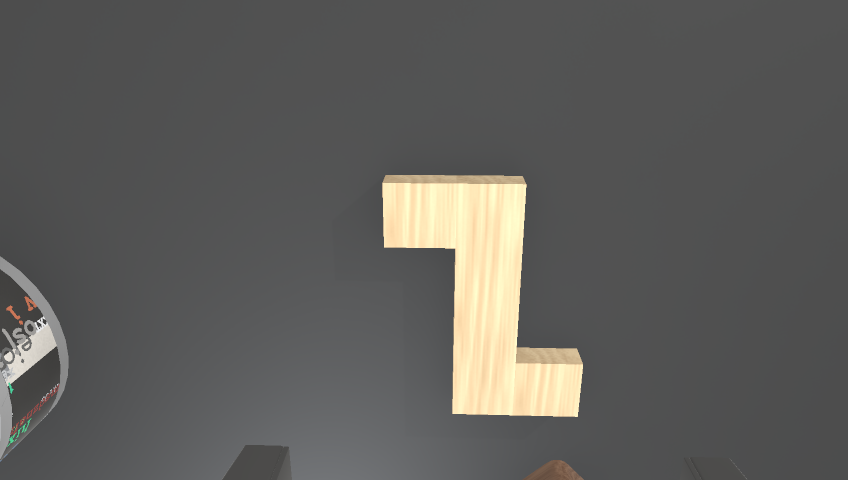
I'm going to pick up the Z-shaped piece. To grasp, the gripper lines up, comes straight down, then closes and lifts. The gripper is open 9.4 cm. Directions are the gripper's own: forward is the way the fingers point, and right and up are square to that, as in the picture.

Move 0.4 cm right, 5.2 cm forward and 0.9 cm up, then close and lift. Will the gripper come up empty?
Yes.

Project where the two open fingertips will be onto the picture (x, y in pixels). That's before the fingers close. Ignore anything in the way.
[340, 332] and [635, 338]
